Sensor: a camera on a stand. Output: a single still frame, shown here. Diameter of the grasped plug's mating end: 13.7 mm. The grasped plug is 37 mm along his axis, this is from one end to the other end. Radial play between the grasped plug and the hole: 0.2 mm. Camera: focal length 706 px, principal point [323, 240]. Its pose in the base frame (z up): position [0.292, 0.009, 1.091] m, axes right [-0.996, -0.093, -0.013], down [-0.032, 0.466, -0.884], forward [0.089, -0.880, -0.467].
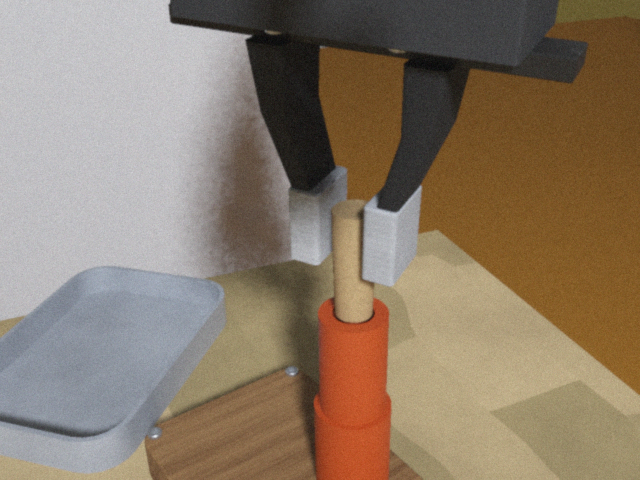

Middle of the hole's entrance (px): [353, 312]
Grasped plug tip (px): [353, 311]
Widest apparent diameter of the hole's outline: 43 px
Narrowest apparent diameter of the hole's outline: 24 px
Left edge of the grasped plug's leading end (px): [335, 311]
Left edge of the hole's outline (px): [332, 312]

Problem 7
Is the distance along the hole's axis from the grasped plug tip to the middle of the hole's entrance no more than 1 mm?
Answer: Yes
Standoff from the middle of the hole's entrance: 0.2 mm
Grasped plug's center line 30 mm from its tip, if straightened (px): [354, 230]
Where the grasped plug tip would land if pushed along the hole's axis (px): [353, 312]

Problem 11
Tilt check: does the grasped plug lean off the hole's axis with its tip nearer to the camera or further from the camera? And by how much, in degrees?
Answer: 0°

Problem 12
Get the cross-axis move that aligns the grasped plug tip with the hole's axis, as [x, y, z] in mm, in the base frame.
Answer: [0.0, 0.1, 0.0]
